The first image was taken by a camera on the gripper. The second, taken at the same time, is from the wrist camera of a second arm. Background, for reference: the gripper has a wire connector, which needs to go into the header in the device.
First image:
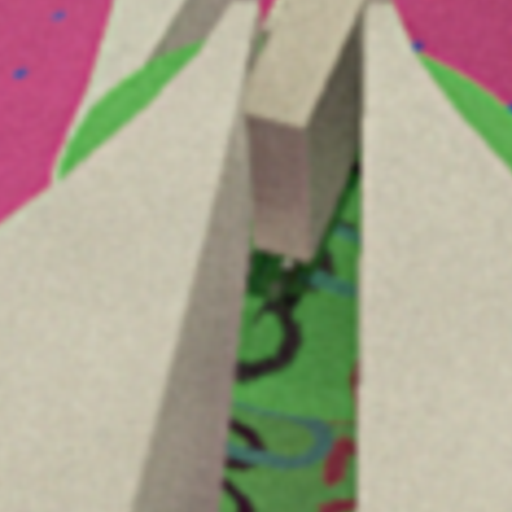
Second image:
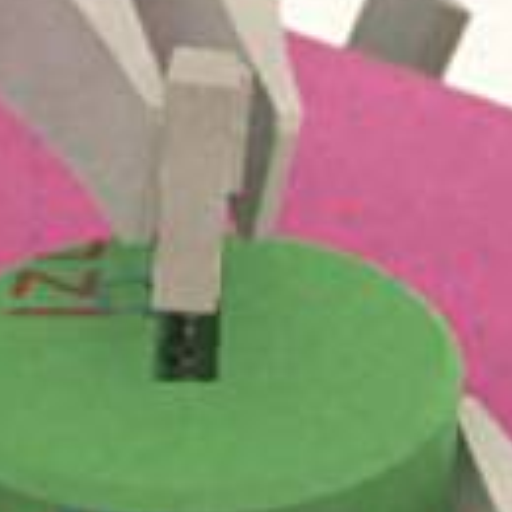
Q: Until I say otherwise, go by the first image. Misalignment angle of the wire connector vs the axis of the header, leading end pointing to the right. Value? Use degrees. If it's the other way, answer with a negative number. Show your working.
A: Leading end at [326, 153]
10 mm back along its center line: [324, 82]
If it were straight, that would be at [341, 71]
The difference has a component of 14.9 px to the left
At about 11.12 px/mm, that's 14.9 / 11.12 = 1.3 mm
Its back end leans asin(1.3 / 10) = 7° that way, so its leading end points to the right
So: 7
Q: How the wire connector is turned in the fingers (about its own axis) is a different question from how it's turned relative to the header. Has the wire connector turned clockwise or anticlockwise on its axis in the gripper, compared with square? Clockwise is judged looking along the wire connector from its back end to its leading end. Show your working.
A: Across its leading end, its midline runs from [299, 146] to [354, 160]
Square in the fingers, that would run from [297, 153] to [355, 153]
So it's rolled about 18° clockwise
So: clockwise
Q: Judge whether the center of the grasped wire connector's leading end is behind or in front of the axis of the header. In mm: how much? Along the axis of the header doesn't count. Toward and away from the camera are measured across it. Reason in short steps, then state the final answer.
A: The first image: leading end at [326, 153], header at [311, 208]
The second image: leading end at [187, 273], header at [189, 316]
Let g be the gap along the axis, d the offset away from the first image's camera, and s the offset to the right in the first image
s ≈ 0.5 mm
In the first image it looks 5.2 mm out along the axis: 0.71 g + 0.7 d = 5.2
In the second image it looks 4.0 mm out along the axis: 0.88 g - 0.47 d - 0.08 s = 4.0
Solving: g = 5.6 mm, d = 1.8 mm
So: 1.8 mm behind
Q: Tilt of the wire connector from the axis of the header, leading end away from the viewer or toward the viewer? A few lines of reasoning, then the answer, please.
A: Leading end at [326, 153]
10 mm back along its center line: [324, 82]
If it were straight, that would be at [341, 71]
The difference has a component of 11.3 px toward the viewer
At about 7.13 px/mm, that's 11.3 / 7.13 = 1.6 mm
Its back end leans asin(1.6 / 10) = 9° that way, so its leading end points away from the viewer
So: away
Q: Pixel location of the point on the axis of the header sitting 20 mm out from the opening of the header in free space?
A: [341, 44]
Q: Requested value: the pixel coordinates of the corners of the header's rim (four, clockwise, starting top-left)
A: [325, 121], [380, 140], [295, 311], [233, 288]
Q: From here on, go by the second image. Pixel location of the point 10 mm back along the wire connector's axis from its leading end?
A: [196, 168]
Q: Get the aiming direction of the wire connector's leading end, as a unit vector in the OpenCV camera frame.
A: [-0.10, 0.95, 0.30]
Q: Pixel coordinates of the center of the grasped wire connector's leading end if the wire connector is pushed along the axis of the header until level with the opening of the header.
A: [188, 325]
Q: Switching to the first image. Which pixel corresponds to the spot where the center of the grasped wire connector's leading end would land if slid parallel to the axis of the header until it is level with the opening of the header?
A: [318, 196]
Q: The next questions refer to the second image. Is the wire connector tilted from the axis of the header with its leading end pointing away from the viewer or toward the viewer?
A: toward
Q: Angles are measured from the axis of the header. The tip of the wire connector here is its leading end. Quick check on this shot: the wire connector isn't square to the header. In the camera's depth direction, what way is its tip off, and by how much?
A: Toward the camera, 10°
